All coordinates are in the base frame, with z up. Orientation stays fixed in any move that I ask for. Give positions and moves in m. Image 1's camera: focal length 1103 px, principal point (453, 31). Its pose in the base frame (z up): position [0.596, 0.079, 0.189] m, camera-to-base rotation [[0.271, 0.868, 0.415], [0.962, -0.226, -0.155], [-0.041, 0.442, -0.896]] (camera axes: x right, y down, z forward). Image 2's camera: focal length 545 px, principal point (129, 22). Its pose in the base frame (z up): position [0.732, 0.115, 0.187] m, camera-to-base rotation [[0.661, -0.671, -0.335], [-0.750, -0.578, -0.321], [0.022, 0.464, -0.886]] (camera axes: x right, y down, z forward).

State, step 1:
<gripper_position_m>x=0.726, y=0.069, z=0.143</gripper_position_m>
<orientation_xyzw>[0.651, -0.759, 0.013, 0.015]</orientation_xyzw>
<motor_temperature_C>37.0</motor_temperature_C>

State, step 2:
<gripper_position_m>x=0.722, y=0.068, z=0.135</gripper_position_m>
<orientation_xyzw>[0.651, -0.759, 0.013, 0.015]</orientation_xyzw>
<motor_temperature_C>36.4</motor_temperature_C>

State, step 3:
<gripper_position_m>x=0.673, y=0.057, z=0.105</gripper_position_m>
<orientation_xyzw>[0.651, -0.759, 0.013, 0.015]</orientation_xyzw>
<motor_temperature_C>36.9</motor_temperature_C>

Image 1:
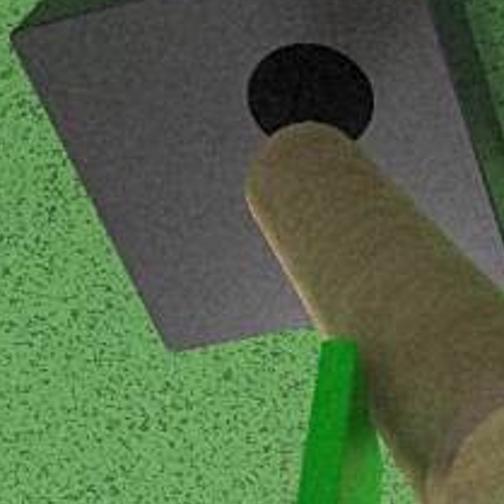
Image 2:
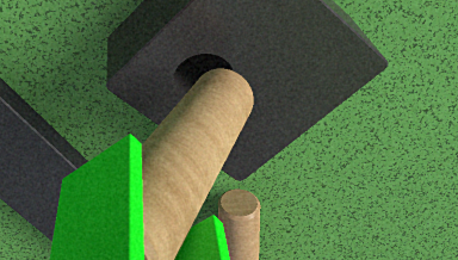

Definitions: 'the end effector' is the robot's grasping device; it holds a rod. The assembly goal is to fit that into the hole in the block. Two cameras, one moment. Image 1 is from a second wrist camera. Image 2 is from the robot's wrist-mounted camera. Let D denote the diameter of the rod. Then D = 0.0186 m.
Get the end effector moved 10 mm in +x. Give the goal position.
x=0.683, y=0.057, z=0.105
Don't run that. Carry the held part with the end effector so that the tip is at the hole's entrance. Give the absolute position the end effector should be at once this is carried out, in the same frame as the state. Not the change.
x=0.667, y=0.058, z=0.091
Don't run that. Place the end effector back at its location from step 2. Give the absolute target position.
x=0.722, y=0.068, z=0.135
